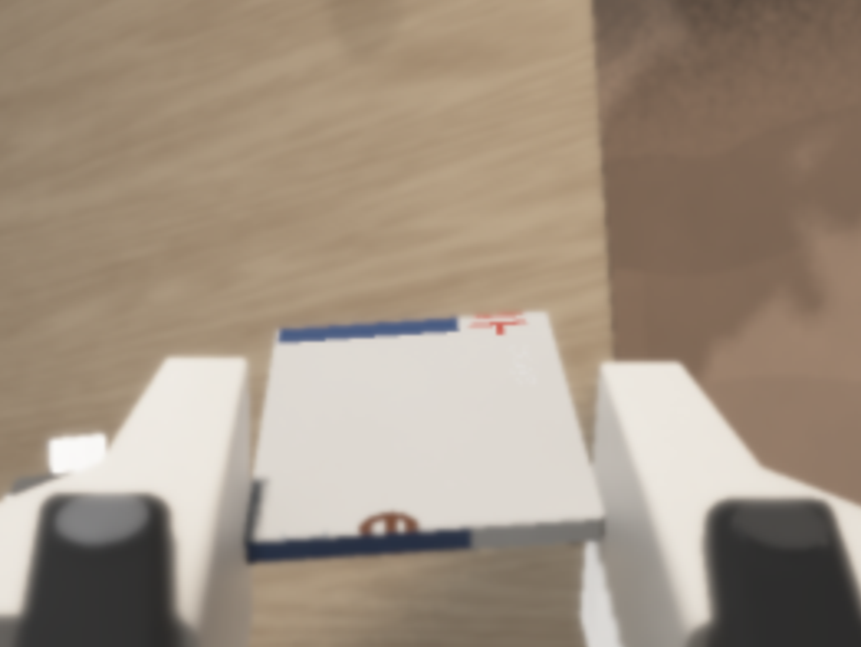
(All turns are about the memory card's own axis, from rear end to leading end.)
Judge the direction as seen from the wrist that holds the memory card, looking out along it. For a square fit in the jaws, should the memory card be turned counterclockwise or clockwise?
Clockwise

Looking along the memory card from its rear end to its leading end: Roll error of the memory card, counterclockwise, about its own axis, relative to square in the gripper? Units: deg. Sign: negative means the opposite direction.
5
